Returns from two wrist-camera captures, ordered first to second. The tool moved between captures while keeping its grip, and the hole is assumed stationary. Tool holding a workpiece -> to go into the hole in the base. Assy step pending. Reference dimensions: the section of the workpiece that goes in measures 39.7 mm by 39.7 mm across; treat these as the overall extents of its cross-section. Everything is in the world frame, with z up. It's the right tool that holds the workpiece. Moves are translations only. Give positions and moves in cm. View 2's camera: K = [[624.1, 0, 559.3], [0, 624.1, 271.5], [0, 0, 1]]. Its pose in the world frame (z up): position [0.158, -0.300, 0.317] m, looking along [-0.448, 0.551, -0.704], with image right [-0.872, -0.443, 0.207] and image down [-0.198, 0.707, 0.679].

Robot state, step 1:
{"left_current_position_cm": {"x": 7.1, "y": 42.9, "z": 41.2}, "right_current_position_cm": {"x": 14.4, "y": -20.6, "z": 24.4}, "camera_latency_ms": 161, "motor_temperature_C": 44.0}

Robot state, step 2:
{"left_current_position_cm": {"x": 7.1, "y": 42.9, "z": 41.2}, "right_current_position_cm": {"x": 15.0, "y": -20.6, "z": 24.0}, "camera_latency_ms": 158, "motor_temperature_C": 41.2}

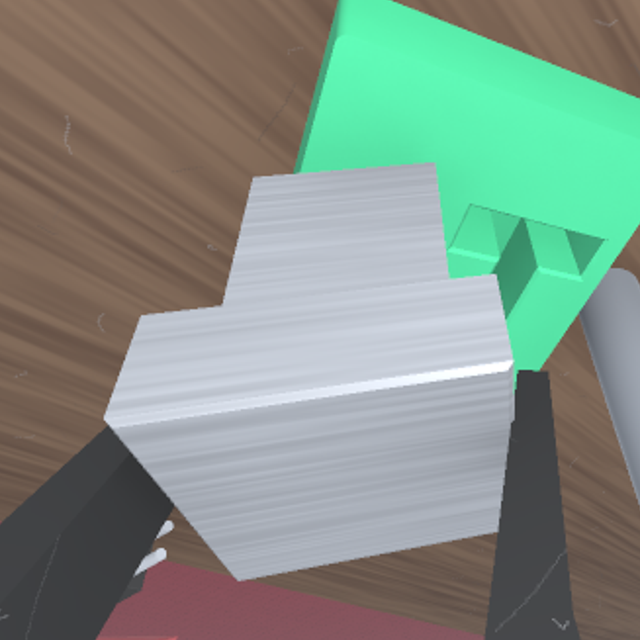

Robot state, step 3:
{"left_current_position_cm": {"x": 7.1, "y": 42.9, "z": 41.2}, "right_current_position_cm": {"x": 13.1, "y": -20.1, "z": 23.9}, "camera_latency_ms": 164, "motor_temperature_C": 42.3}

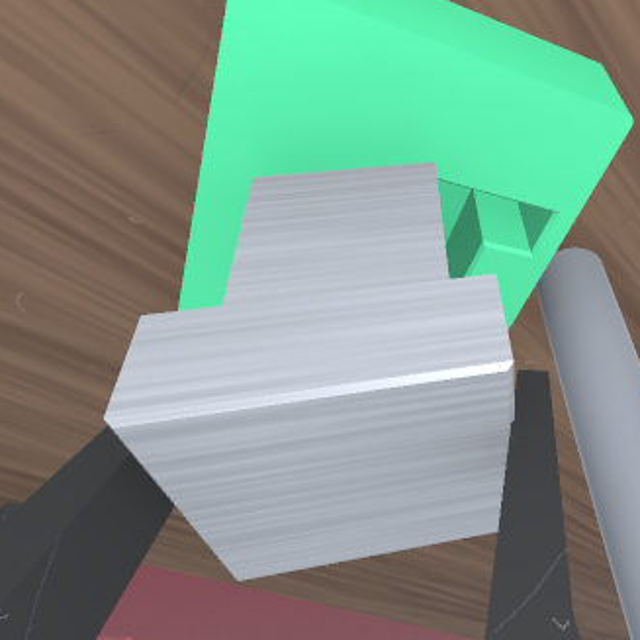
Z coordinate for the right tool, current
23.9 cm
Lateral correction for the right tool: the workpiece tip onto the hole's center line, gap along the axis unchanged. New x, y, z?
{"x": 10.7, "y": -20.2, "z": 23.9}
